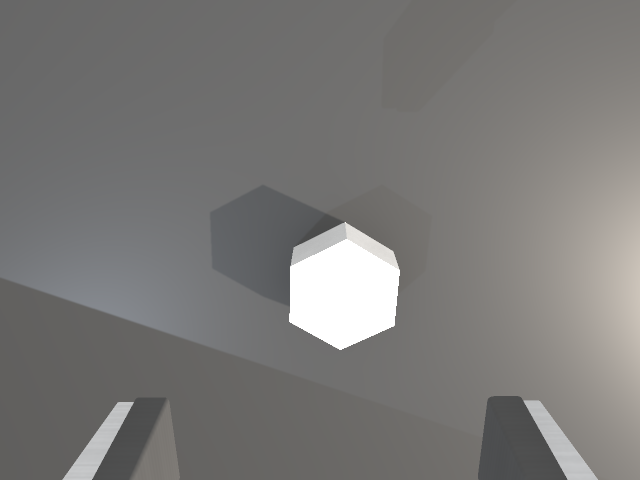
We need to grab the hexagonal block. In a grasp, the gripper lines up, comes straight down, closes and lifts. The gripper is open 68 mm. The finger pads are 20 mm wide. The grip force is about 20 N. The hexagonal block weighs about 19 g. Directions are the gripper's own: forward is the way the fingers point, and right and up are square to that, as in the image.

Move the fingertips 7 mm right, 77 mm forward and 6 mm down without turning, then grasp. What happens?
It's held firmly, and lifts cleanly.

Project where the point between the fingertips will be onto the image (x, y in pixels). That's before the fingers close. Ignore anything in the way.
(344, 301)

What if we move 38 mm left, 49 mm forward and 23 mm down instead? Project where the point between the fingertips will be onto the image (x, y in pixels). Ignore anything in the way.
(212, 387)

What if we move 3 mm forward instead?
(326, 428)

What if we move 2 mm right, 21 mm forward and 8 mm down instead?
(336, 407)

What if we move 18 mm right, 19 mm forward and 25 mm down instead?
(393, 461)
